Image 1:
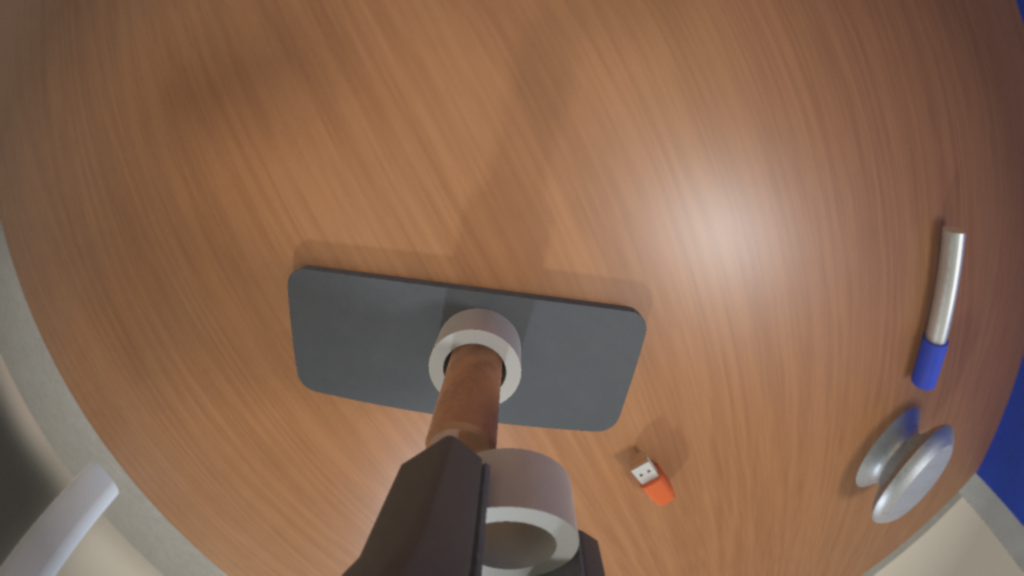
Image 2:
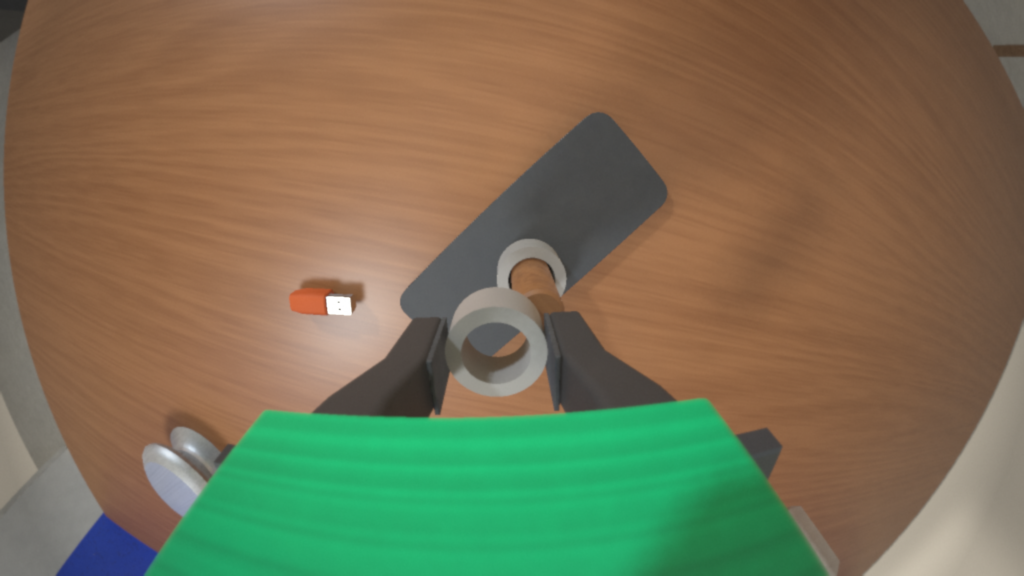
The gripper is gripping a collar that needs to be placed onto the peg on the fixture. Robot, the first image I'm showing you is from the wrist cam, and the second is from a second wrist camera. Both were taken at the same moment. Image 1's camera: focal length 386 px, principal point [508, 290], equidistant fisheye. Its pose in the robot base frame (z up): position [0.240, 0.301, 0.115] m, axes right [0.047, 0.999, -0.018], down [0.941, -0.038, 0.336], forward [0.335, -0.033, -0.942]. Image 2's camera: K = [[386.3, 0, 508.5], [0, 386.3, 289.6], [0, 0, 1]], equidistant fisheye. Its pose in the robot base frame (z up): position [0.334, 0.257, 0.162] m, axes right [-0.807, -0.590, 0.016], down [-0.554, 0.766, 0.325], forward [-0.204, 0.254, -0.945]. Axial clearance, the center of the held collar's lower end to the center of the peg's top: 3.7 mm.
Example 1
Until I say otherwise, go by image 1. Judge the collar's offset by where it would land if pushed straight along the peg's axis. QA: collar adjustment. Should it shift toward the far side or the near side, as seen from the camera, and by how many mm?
Near side, 7.0 mm
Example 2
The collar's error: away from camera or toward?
Away from the camera.
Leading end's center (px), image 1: [509, 490]
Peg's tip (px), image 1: [459, 452]
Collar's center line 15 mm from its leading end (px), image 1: [508, 545]
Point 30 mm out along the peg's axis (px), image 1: [439, 572]
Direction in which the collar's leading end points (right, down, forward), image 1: [0.02, -0.34, 0.94]
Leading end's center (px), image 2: [496, 329]
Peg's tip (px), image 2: [539, 314]
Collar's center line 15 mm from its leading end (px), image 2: [496, 353]
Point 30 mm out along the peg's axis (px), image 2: [551, 363]
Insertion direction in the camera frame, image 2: [-0.02, -0.33, 0.95]
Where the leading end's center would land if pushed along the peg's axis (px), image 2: [497, 324]
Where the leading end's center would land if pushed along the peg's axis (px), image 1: [509, 478]
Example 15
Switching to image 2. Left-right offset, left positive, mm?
13.3 mm
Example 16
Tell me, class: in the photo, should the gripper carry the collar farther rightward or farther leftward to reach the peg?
It should carry it farther rightward.
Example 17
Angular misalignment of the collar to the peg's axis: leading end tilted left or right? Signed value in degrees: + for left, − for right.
0
